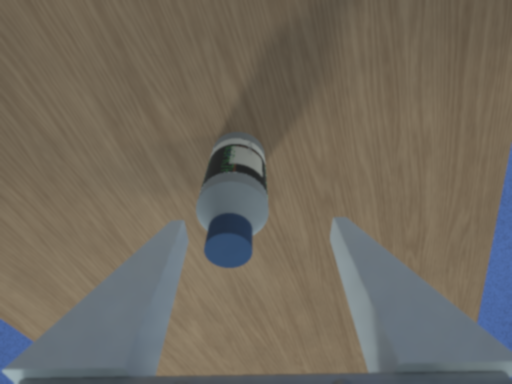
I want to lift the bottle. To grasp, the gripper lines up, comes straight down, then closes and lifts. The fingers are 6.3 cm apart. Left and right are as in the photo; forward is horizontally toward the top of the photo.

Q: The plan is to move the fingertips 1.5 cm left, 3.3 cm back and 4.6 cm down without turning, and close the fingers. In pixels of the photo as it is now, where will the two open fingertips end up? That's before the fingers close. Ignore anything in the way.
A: [183, 221] and [282, 219]

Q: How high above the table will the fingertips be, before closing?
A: 10.0 cm

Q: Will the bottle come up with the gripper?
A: Yes
